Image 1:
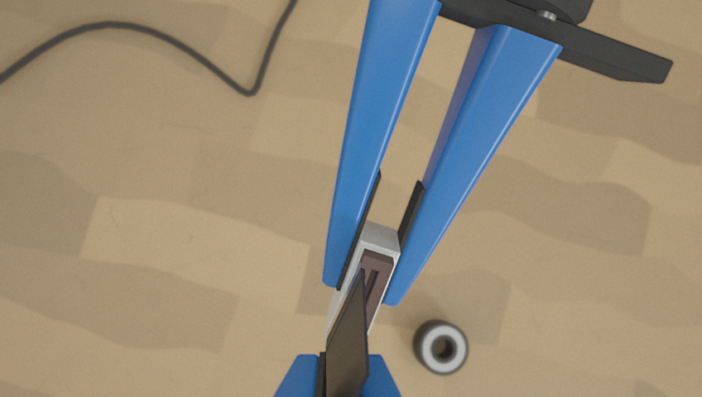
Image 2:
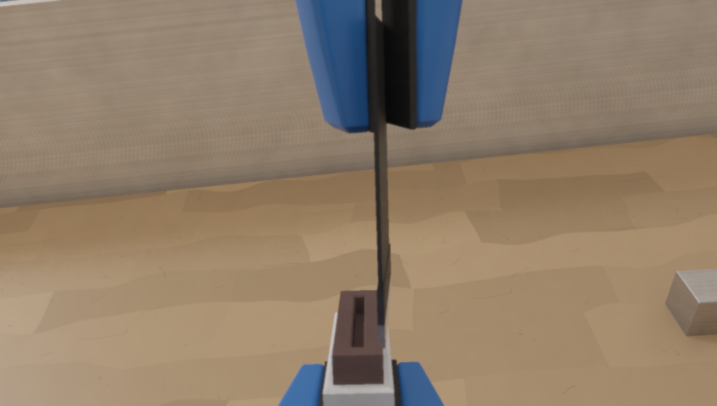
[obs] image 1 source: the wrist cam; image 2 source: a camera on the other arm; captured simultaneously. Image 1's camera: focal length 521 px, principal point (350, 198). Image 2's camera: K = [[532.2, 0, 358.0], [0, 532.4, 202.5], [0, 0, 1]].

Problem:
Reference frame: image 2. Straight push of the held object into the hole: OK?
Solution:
Not yet. Swing the held object's rear end 4° farther from the camera, pivoting on its tip. Turn it 5° counterclockwise, as seen from its rear end. Move the held object 4.8 mm left and 1.6 mm farther from the camera. Then push it straight in.
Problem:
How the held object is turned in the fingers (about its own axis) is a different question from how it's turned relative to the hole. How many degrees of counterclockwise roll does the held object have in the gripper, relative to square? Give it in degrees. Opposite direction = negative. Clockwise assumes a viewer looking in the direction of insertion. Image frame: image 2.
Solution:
-24
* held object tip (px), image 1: (345, 298)
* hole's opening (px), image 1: (361, 307)
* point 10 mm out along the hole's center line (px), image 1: (360, 327)
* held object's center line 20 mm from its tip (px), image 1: (344, 336)
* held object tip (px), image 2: (385, 316)
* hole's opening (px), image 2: (358, 318)
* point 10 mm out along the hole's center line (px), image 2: (357, 265)
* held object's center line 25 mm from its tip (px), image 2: (382, 179)
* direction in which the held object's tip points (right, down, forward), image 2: [0.04, 0.97, 0.26]
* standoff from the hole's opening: 0.8 mm
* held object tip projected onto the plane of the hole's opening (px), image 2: (385, 321)
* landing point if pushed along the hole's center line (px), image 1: (345, 296)
